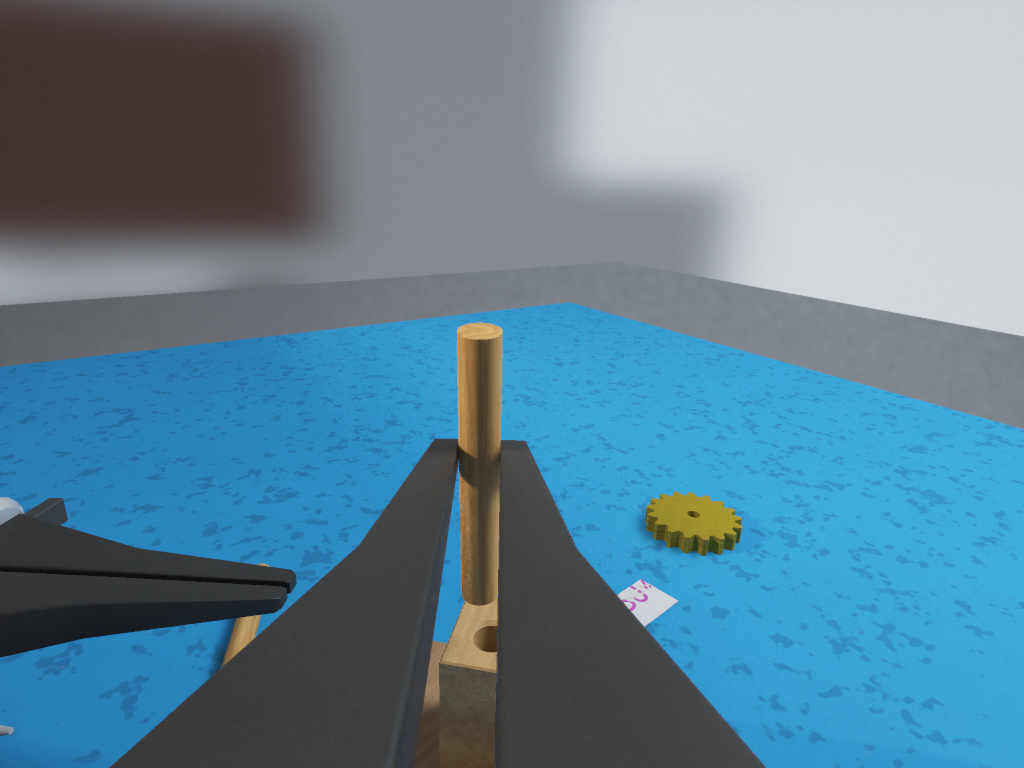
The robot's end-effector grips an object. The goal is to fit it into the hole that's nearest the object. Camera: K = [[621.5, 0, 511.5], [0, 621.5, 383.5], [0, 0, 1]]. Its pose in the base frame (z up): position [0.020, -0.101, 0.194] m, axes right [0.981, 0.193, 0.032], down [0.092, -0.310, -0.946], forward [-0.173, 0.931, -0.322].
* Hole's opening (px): [492, 635]
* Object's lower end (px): [479, 591]
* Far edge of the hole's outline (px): [492, 622]
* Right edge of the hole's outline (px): [511, 635]
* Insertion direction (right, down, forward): [-0.03, 0.95, 0.32]
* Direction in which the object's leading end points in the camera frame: [-0.02, 0.89, 0.45]
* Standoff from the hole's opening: 15.8 mm
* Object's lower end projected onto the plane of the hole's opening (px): [478, 639]
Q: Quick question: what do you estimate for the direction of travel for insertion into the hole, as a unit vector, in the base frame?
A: [0.00, 0.00, -1.00]
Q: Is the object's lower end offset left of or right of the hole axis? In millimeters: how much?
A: 3.7 mm left
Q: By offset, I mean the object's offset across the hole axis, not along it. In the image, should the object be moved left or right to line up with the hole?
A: Right
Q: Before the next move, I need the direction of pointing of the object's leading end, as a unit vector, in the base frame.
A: [-0.02, 0.13, -0.99]
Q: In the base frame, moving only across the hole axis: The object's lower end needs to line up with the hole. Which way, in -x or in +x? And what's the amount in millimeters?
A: 3.2 mm +x
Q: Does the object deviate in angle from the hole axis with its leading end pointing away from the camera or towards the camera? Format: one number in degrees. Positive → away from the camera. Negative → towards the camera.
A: +8
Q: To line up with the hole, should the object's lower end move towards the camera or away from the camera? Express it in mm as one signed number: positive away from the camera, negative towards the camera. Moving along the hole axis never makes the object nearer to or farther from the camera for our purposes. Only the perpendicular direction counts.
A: +1.8
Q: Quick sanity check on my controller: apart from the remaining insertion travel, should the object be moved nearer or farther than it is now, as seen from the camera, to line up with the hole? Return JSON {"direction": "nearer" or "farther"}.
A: {"direction": "farther"}
